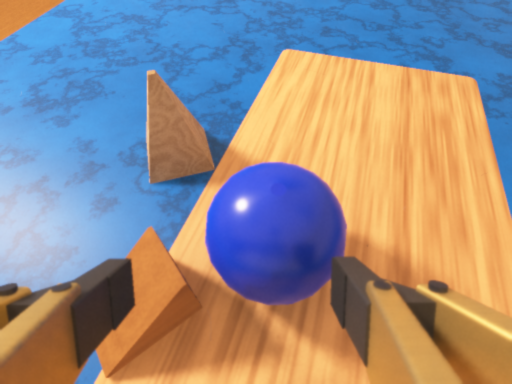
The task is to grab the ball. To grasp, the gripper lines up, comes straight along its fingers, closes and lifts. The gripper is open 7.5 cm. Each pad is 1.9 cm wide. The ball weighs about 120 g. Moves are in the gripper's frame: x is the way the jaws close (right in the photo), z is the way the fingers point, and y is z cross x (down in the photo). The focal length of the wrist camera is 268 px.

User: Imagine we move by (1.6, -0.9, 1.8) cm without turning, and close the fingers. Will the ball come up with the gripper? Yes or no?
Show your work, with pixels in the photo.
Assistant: Open fingertips: (186, 244) and (357, 242)
Their height above the table: 5.3 cm
Way in: clear.
The fingers overlap it by 1.3 cm from their tips.
They meet a corner or a slope.
That's too steep for friction to hold.
Answer: No

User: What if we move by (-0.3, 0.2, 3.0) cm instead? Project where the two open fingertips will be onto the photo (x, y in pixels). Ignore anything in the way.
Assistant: (155, 256) and (308, 255)

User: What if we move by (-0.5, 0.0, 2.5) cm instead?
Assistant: (148, 256) and (306, 255)

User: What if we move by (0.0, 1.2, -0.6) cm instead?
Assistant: (129, 320) and (334, 318)
